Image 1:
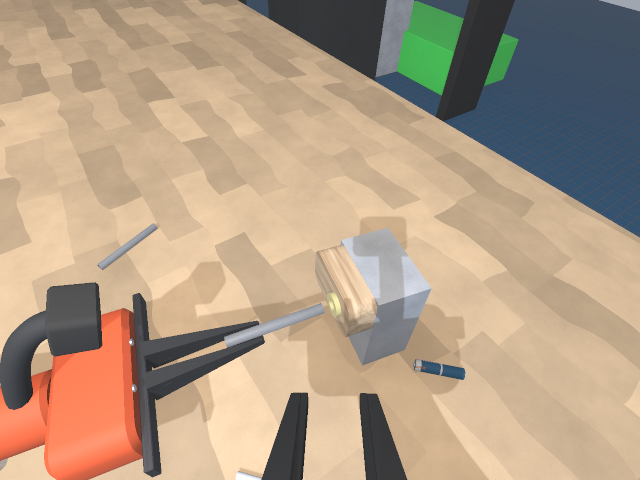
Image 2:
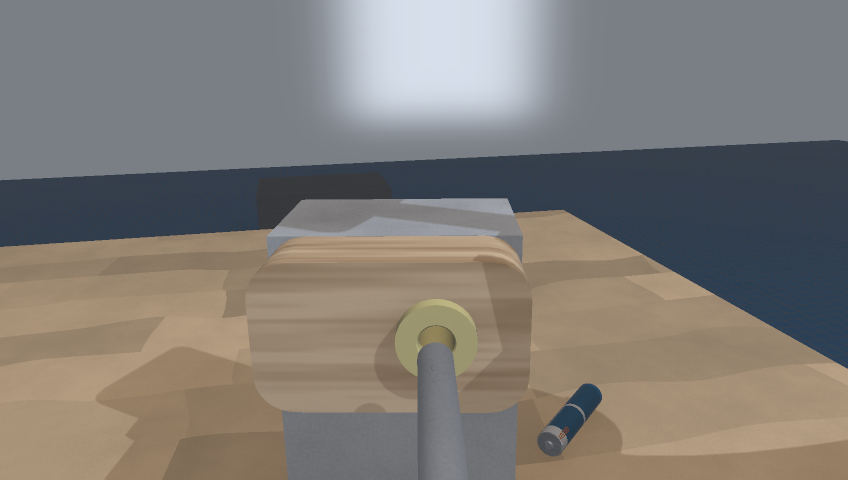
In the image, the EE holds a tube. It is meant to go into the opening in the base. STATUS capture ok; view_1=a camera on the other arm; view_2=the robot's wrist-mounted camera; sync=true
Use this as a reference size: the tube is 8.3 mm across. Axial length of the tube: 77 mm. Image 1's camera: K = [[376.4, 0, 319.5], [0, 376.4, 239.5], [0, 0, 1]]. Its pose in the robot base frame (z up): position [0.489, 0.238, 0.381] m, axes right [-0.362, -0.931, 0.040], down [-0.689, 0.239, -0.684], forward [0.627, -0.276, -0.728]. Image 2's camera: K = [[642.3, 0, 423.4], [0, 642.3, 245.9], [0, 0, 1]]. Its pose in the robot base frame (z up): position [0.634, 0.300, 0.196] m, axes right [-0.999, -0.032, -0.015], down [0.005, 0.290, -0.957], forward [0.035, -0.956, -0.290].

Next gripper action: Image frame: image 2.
Tilt the tube's back end 3 degrees left, pivoting on its tip. Then slide it straight in.
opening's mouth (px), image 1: (331, 305)
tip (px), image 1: (322, 308)
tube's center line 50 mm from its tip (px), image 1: (261, 329)
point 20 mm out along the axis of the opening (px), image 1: (307, 312)
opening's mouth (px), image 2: (436, 343)
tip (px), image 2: (435, 358)
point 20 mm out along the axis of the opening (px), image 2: (434, 385)
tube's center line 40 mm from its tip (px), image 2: (442, 467)
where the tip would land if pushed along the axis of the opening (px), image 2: (435, 343)
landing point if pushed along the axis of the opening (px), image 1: (331, 305)
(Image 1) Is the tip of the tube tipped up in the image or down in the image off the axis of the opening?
up
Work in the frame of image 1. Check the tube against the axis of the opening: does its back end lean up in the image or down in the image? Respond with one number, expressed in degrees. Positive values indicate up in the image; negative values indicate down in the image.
-2
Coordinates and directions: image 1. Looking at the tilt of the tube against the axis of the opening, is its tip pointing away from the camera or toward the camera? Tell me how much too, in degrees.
away, 1 degree
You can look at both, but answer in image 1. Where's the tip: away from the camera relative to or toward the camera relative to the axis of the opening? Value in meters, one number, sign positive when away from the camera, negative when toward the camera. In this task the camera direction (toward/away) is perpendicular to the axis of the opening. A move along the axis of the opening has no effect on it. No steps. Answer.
0.000
